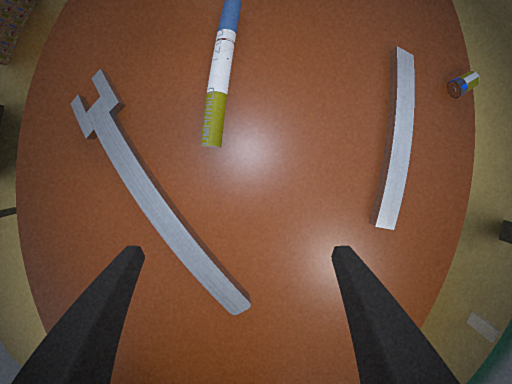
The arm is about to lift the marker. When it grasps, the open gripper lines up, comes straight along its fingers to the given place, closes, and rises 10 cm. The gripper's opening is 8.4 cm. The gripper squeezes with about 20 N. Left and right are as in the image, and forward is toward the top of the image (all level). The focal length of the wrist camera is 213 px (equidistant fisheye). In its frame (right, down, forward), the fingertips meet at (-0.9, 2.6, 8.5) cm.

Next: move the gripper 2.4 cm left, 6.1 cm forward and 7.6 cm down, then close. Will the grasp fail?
No.

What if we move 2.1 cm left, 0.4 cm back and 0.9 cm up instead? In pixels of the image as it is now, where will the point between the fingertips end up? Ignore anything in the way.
(180, 271)

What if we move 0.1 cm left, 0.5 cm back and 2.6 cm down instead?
(236, 245)

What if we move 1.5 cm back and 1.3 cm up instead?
(232, 304)
